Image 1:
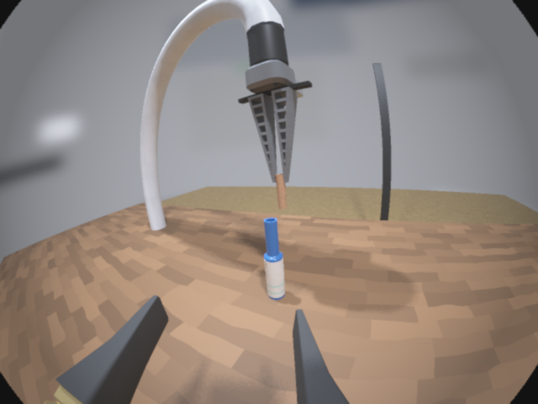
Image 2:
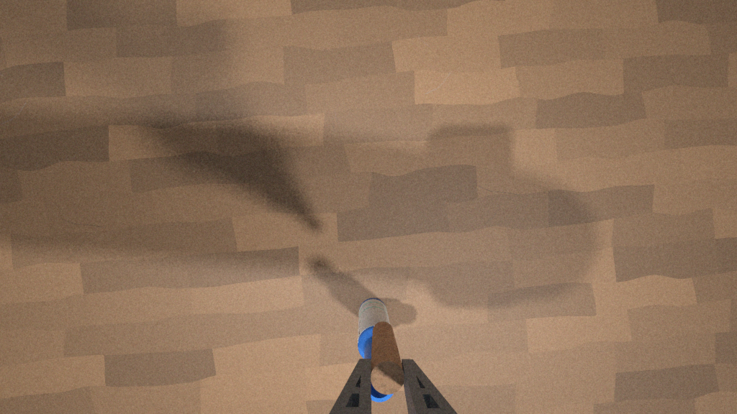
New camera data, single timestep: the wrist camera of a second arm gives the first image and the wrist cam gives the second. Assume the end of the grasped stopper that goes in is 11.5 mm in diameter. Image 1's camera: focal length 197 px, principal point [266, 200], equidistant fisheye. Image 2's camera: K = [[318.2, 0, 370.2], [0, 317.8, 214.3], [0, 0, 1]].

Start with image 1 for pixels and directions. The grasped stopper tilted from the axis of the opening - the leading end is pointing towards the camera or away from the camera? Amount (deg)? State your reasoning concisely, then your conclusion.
If it were straight, the grasped stopper would be seen about 73° from end-on
It's seen about 75° from end-on
Its back end leans 75 - 73 = 2° away from the camera, so its leading end points towards the camera
Final answer: Towards, 2°
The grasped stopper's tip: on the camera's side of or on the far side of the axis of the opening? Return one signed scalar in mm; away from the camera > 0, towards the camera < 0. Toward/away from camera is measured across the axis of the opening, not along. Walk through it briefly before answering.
Image 1: leading end at [282, 208], opening at [270, 220]
Image 2: leading end at [382, 331], opening at [379, 387]
Let g be the gap along the axis, d the offset away from image 1's camera, and s the offset to the right in image 1
s ≈ 16.4 mm
In image 1 it looks 14.1 mm out along the axis: 0.94 g + 0.34 d - 0.01 s = 14.1
In image 2 it looks -24.0 mm out along the axis: 0.51 g - 0.79 d - 0.35 s = -24.0
Solving: g = 5.5 mm, d = 26.7 mm
Final answer: 26.7
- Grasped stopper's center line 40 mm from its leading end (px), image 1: [280, 177]
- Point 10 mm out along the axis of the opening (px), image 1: [269, 212]
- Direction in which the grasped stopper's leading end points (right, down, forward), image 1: [0.09, 0.97, 0.21]
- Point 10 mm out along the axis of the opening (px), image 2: [380, 398]
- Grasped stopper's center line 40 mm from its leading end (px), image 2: [386, 372]
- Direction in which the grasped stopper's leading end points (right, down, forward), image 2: [0.00, -0.01, 1.00]
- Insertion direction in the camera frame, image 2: [-0.02, -0.03, 1.00]
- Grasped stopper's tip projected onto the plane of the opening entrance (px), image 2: [382, 327]
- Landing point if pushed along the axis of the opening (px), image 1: [282, 212]
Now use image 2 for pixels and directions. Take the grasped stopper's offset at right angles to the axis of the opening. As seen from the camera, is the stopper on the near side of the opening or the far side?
near
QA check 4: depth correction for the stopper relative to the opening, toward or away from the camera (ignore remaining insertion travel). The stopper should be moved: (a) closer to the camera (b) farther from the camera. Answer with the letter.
b
